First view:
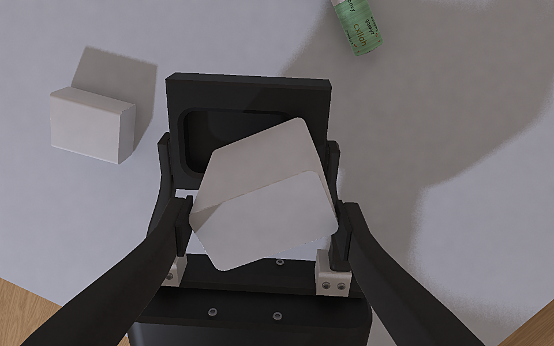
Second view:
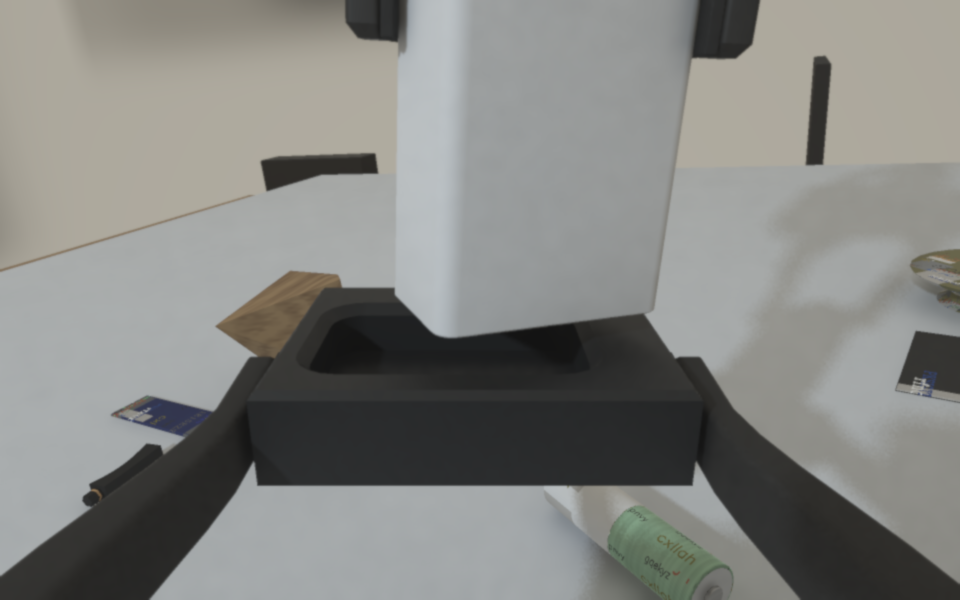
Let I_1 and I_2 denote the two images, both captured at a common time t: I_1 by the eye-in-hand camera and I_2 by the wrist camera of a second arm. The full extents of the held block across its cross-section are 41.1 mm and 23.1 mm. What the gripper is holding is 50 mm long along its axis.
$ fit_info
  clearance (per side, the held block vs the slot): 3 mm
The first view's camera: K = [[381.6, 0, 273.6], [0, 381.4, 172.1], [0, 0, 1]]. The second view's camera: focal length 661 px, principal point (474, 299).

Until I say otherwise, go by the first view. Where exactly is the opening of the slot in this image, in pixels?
(237, 146)
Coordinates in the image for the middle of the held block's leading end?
(266, 158)
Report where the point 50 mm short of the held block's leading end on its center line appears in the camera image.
(264, 223)
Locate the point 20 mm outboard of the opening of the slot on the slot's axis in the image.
(230, 165)
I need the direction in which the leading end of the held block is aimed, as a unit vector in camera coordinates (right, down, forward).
[-0.01, -0.42, 0.91]
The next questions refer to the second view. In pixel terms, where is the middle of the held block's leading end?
(524, 301)
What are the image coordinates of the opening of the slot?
(451, 333)
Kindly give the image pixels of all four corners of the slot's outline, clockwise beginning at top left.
(336, 305), (571, 305), (596, 368), (300, 368)
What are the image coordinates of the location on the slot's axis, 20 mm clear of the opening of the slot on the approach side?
(450, 224)
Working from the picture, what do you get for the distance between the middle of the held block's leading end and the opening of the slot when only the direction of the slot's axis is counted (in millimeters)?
6.7 mm
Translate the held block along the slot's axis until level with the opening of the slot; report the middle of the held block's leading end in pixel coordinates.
(523, 337)
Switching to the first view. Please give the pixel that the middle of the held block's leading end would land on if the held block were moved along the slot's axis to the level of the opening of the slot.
(267, 152)
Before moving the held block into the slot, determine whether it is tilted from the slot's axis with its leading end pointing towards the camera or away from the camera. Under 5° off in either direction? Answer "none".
none
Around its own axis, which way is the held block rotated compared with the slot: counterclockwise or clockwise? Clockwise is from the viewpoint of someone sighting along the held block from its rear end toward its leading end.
counterclockwise
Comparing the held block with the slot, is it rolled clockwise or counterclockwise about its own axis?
counterclockwise
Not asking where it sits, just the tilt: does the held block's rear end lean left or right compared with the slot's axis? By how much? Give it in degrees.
right, 3°
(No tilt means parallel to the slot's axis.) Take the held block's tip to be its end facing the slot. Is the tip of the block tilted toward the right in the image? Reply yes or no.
no
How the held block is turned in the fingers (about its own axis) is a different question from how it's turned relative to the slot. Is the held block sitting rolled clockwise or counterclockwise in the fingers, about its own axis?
counterclockwise
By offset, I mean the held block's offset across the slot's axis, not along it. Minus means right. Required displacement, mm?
12.9 mm
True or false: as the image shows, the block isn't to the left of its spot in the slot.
True
